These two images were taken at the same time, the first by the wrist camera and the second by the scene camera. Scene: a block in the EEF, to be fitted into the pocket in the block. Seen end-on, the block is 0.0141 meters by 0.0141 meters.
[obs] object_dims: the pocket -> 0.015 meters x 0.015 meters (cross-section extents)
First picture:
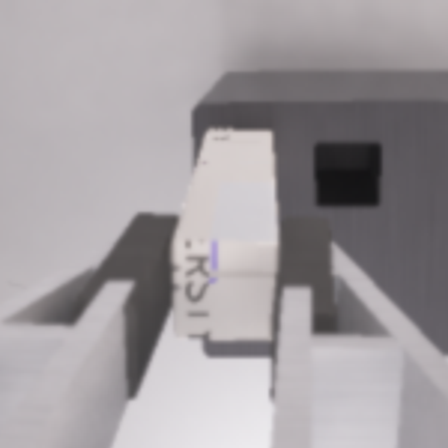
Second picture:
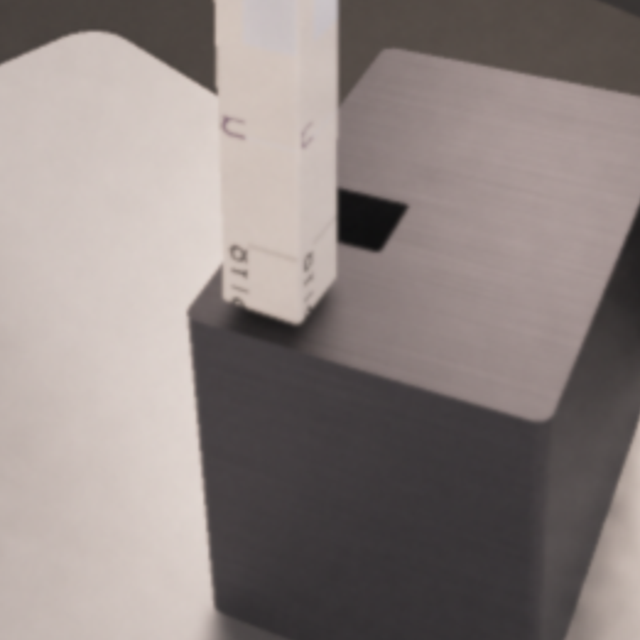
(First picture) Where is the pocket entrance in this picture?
[347, 174]
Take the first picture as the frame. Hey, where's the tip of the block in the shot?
[238, 161]
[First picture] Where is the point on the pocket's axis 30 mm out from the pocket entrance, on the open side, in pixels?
[354, 208]
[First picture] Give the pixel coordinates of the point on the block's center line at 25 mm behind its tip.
[235, 189]
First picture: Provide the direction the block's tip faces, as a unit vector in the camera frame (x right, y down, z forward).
[-0.04, -0.29, 0.95]
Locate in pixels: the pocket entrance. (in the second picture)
[356, 218]
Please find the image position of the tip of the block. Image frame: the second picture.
[280, 288]
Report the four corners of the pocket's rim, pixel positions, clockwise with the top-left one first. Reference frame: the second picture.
[333, 185], [411, 204], [380, 254], [299, 233]
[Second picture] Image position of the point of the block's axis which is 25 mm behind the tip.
[278, 159]
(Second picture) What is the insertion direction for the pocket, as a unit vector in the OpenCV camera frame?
[0.06, 0.89, 0.45]
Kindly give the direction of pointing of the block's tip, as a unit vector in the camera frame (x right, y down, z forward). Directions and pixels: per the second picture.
[0.02, 0.91, 0.41]
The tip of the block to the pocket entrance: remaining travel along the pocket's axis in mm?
1.9 mm
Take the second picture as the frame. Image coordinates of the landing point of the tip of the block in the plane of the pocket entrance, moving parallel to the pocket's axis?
[280, 297]
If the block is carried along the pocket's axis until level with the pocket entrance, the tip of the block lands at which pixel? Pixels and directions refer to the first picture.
[239, 160]
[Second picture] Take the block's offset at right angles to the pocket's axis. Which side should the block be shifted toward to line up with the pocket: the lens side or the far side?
the far side
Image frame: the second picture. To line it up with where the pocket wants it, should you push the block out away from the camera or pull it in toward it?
Push out
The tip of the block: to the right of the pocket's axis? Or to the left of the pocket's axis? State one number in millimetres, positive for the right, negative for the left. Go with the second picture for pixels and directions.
-13.4
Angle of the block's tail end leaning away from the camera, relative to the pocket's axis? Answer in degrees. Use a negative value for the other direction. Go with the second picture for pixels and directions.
+2.4
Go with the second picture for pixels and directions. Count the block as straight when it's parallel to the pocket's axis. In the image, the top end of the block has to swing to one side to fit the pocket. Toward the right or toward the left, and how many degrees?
Toward the left, 2.0°
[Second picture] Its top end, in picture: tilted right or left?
right
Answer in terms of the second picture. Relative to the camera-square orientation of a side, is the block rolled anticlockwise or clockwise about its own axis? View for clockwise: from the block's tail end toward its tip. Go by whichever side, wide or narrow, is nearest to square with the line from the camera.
Clockwise
